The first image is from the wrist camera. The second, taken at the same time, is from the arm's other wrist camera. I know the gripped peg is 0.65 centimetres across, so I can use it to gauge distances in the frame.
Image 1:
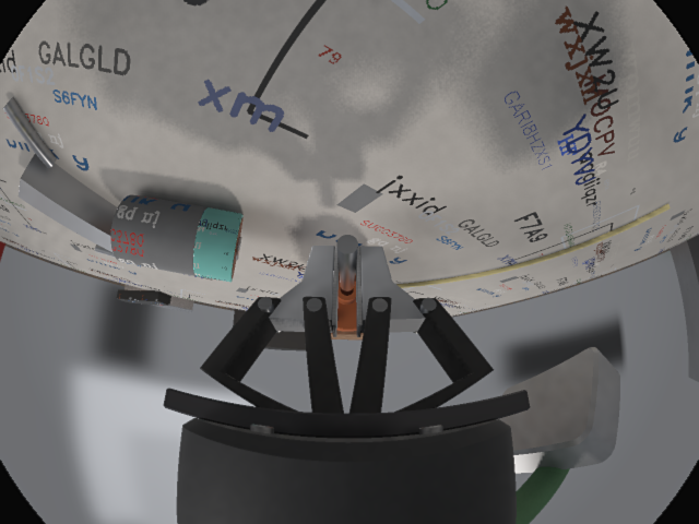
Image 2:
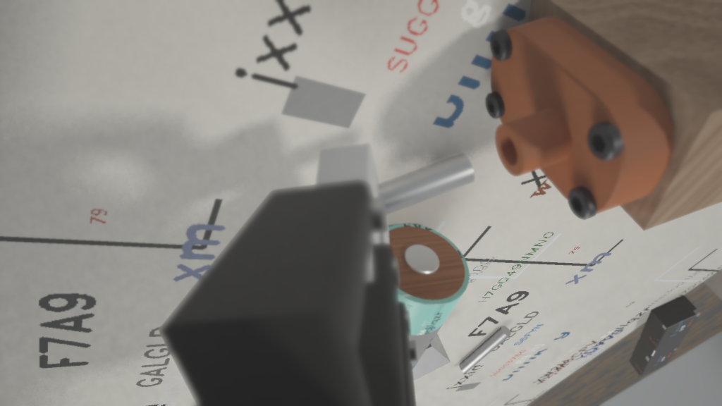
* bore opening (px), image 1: (347, 288)
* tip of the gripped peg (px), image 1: (347, 284)
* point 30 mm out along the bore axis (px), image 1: (349, 268)
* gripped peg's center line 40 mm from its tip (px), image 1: (347, 247)
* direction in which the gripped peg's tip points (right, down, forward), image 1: [-0.01, 0.37, 0.93]
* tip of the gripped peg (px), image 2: (467, 167)
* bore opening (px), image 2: (508, 150)
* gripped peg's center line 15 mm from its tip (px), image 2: (401, 192)
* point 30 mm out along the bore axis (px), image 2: (376, 195)
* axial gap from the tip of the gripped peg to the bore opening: 10 mm
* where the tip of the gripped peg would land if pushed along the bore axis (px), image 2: (510, 153)
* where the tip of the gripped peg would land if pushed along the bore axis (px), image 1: (346, 290)
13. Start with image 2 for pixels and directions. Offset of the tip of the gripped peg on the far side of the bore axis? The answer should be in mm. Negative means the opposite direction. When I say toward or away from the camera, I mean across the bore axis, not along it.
0
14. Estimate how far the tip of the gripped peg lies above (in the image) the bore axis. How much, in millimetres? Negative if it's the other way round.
-1
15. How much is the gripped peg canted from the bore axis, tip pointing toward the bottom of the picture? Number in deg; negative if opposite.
-1
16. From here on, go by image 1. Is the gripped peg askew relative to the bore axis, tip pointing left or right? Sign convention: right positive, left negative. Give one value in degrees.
2
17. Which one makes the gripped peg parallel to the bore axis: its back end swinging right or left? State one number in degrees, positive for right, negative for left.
2
